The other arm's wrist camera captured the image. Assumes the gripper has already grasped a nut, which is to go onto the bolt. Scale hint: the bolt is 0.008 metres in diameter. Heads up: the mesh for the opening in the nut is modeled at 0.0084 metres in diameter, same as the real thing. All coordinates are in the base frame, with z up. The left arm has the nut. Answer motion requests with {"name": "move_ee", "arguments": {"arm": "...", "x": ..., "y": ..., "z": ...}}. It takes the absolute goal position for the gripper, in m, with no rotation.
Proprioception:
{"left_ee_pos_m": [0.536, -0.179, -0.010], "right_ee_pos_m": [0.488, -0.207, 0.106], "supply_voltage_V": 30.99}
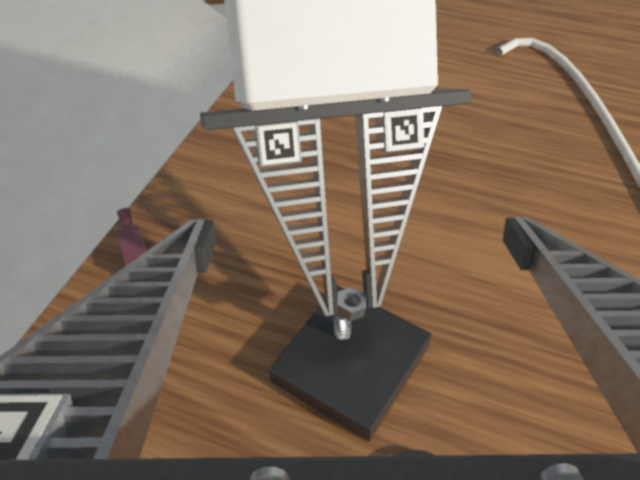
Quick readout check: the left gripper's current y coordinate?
-0.179 m
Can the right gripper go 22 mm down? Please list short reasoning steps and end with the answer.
Now at [0.488, -0.207, 0.106]
Move by [0.000, 0.000, -0.022]
x: 0.488 + 0.000 = 0.488
y: -0.207 + 0.000 = -0.207
z: 0.106 - 0.022 = 0.084
Answer: {"name": "move_ee", "arguments": {"arm": "right", "x": 0.488, "y": -0.207, "z": 0.084}}
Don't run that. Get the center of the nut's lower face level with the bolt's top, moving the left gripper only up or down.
{"name": "move_ee", "arguments": {"arm": "left", "x": 0.536, "y": -0.179, "z": -0.012}}
